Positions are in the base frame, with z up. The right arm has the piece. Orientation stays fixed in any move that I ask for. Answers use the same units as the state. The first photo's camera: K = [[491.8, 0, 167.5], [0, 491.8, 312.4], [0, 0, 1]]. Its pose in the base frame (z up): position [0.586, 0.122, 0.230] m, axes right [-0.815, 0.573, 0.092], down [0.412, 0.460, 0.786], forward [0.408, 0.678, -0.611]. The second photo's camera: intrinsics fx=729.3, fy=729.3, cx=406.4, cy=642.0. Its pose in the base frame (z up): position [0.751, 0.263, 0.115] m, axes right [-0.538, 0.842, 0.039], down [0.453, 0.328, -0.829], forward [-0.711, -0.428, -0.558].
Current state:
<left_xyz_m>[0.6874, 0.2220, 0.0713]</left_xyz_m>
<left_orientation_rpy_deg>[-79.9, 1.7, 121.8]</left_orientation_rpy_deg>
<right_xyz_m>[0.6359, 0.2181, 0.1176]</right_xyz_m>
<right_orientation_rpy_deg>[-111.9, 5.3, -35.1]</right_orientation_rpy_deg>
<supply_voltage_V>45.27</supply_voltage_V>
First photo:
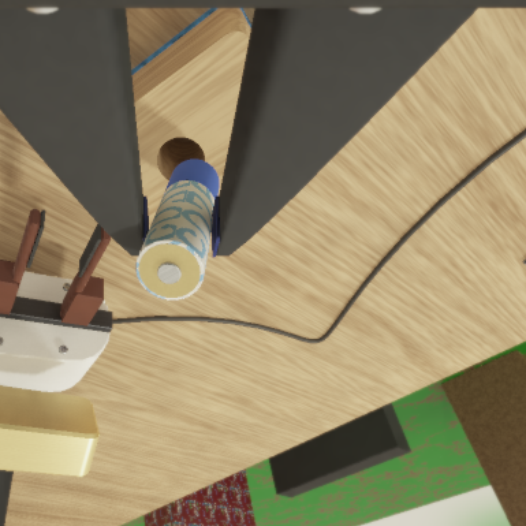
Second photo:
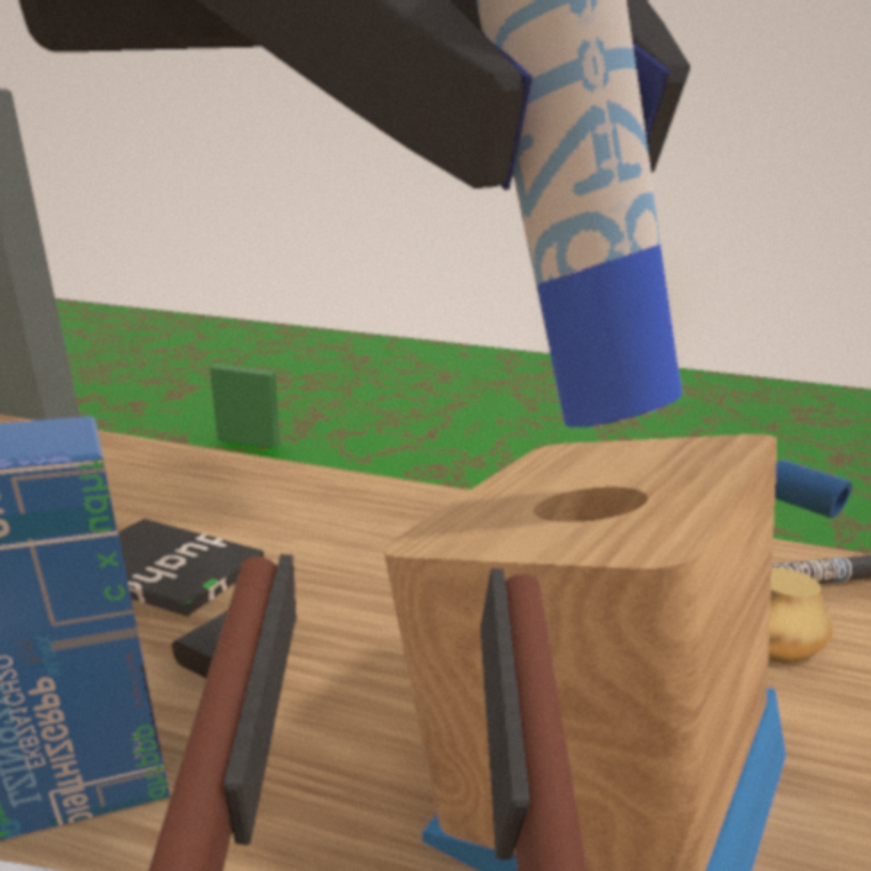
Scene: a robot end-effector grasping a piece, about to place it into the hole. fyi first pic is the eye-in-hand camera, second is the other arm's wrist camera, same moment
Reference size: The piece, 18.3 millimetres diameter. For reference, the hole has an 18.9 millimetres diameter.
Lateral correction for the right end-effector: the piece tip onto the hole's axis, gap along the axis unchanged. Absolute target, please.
[0.6392, 0.2130, 0.1163]
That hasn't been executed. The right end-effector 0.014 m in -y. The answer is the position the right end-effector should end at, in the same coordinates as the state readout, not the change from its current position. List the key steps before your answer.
Now at [0.6359, 0.2181, 0.1176]
Move by [0.0000, -0.0140, 0.0000]
x: 0.6359 + 0.0000 = 0.6359
y: 0.2181 - 0.0140 = 0.2041
z: 0.1176 + 0.0000 = 0.1176
=> [0.6359, 0.2041, 0.1176]
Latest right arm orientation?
[-111.9, 5.3, -35.1]
